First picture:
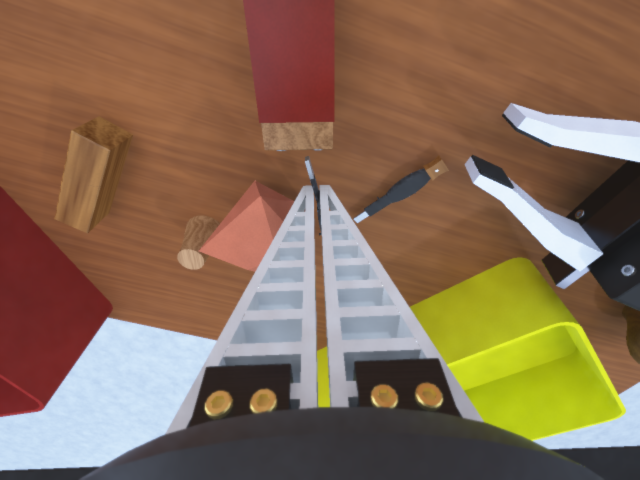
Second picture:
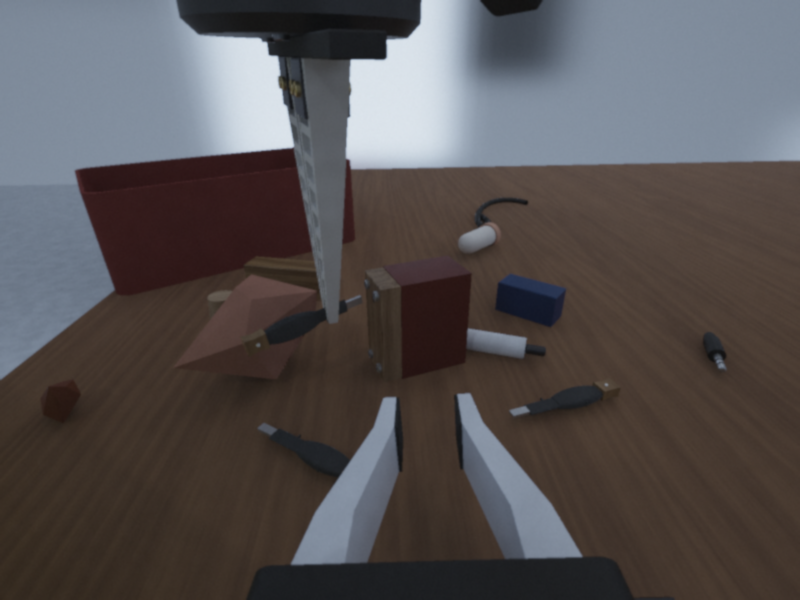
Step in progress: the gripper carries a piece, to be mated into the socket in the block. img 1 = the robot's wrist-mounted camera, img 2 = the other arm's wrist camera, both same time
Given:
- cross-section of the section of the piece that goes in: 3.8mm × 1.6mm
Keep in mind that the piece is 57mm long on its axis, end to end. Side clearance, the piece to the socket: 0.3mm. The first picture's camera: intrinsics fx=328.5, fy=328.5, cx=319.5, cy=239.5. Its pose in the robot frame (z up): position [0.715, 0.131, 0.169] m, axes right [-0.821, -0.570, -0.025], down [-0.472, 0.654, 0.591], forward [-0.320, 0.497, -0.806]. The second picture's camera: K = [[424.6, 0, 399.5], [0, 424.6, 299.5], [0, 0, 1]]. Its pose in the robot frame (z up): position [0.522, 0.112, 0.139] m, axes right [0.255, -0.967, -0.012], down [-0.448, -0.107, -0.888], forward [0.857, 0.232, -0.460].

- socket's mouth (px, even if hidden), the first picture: (302, 140)
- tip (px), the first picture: (306, 158)
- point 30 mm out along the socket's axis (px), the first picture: (306, 207)
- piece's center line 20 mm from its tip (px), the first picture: (318, 199)
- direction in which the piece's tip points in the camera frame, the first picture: [-0.22, -0.72, -0.66]
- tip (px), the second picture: (361, 299)
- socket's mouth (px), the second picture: (373, 298)
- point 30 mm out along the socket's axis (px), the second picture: (312, 309)
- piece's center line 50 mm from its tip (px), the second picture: (261, 340)
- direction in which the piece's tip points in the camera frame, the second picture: [0.83, -0.36, 0.42]
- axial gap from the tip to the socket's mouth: 6.5 mm
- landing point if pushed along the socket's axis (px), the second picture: (374, 296)
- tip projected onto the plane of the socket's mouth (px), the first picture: (306, 142)
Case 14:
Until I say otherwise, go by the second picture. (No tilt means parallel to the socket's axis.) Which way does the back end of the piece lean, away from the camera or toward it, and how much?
Toward the camera, 7.0 degrees.
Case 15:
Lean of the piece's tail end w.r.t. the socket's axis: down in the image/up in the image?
down
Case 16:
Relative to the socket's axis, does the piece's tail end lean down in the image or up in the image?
down
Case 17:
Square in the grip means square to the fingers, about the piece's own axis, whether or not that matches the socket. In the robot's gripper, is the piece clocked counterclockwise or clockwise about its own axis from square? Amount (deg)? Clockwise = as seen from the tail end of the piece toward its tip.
Can't tell exactly from this view: somewhere between 1.0° clockwise and 30.0° counterclockwise. I'd look again from closer, or from another side.
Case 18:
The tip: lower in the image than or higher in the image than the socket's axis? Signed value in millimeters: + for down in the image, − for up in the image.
-0.7
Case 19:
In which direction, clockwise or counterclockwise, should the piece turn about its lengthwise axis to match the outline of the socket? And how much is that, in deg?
Hard to tell from this view: probably between 10.0° clockwise and 21.0° counterclockwise. A closer look or another angle would help.
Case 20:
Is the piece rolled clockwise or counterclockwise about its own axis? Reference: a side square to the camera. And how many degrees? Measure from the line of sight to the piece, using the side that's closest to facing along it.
Hard to tell from this view: somewhere between 67.0° clockwise and 7.0° clockwise. I'd look again from closer, or from another side.
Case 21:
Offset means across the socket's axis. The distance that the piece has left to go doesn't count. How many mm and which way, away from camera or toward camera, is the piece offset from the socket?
2.0 mm toward the camera.
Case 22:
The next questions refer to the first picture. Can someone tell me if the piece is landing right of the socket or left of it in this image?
It's landing right of it.
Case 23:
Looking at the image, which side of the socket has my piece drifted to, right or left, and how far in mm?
Right, 1.3 mm
